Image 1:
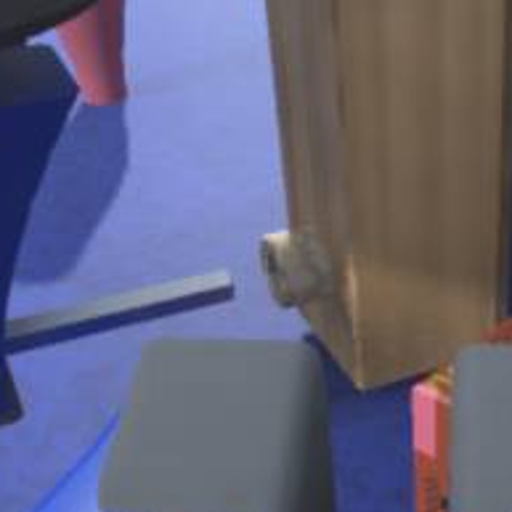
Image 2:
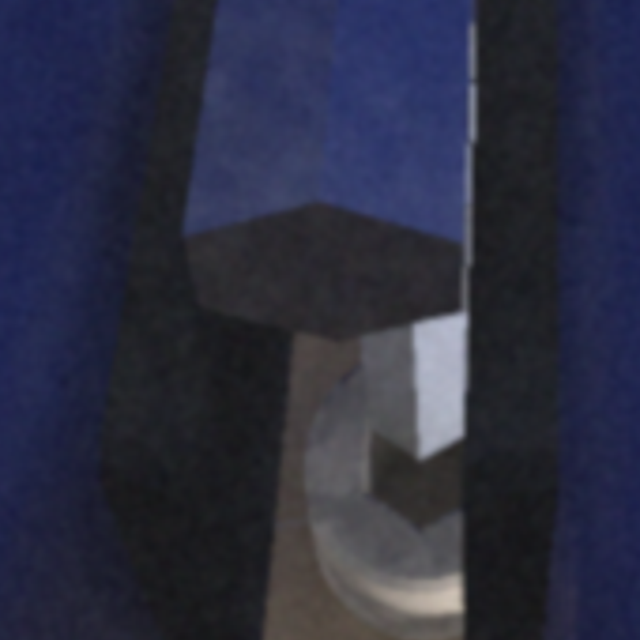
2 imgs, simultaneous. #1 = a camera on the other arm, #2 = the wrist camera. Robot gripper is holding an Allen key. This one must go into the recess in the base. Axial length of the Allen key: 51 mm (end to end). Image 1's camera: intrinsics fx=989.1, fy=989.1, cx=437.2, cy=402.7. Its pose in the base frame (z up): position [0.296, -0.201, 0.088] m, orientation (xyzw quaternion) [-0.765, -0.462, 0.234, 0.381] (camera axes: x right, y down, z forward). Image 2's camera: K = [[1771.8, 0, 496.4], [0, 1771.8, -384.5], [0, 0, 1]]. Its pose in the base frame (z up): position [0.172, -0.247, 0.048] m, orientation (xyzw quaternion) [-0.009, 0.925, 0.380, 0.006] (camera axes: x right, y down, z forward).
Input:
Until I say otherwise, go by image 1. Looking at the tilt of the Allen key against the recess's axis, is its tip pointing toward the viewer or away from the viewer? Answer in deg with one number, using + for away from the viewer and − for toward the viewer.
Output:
0

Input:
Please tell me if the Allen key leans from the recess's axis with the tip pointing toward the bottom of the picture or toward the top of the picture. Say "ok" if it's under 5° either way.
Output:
ok
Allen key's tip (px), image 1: [230, 284]
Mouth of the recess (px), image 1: [272, 273]
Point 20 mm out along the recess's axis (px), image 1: [133, 307]
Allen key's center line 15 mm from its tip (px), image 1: [123, 310]
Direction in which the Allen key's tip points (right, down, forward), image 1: [0.89, -0.28, 0.37]
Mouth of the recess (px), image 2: [424, 458]
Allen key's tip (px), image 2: [423, 399]
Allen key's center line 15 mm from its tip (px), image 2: [416, 235]
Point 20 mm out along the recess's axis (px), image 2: [415, 253]
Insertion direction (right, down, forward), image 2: [-0.01, 0.71, 0.70]
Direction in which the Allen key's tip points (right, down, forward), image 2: [-0.01, 0.71, 0.70]
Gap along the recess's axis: 6.3 mm
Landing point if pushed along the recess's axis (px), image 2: [425, 455]
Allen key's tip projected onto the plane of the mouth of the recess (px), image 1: [272, 273]
